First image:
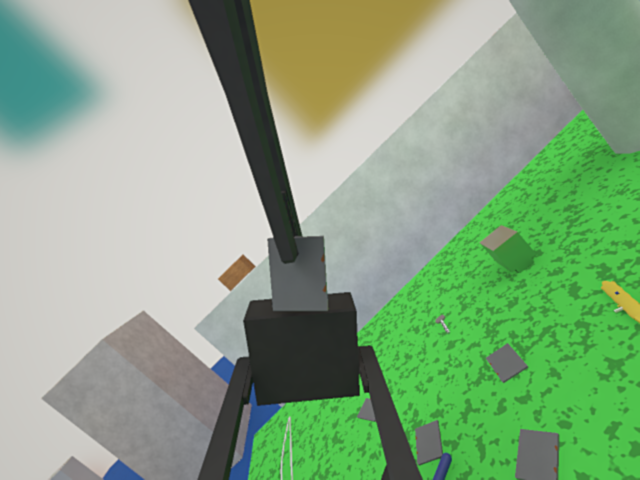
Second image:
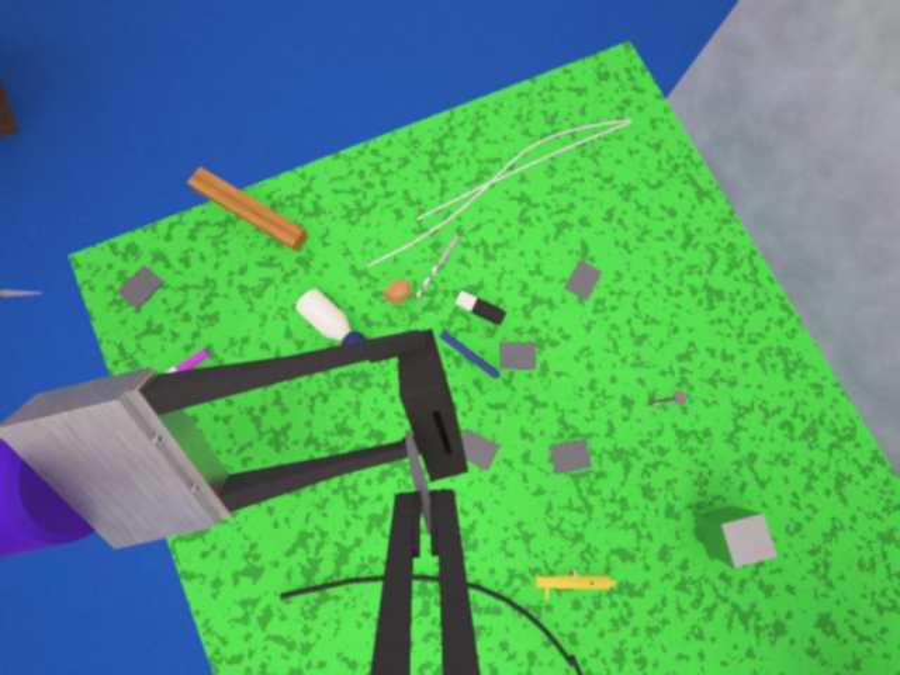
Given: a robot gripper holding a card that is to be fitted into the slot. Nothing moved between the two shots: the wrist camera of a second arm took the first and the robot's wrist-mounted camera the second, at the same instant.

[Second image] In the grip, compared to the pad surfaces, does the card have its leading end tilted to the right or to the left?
Left
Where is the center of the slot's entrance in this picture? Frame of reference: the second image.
[442, 434]
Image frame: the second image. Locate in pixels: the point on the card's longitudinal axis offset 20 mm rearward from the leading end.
[420, 487]
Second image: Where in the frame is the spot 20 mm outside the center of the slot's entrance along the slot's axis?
[448, 469]
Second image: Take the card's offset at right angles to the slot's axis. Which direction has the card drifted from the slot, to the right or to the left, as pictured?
It has drifted to the left.
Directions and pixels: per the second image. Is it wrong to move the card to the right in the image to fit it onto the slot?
No
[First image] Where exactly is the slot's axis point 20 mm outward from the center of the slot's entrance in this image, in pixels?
[293, 262]
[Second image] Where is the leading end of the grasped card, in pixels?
[410, 451]
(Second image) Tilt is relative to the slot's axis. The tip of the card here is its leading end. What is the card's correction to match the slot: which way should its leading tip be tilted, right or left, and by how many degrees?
Right, 9 degrees
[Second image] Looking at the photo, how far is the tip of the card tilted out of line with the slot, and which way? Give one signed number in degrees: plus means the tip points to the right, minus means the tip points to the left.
-9°
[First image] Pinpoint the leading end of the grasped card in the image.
[300, 310]
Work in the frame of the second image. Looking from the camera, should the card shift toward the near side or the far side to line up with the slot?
Near side
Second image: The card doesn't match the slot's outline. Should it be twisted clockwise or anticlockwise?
anticlockwise
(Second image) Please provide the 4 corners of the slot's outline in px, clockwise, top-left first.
[432, 412], [439, 411], [452, 454], [446, 455]
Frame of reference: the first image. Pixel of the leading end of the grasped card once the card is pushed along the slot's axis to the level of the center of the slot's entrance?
[301, 317]
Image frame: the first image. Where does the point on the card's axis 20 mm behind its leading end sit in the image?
[297, 264]
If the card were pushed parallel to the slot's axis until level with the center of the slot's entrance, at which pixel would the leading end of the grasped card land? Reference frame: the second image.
[409, 446]
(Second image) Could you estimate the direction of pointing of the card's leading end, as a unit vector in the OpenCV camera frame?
[-0.28, -0.45, 0.85]
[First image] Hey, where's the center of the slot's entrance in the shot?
[297, 301]
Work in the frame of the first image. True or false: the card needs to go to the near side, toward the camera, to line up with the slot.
False
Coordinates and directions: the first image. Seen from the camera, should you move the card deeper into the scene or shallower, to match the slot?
Deeper
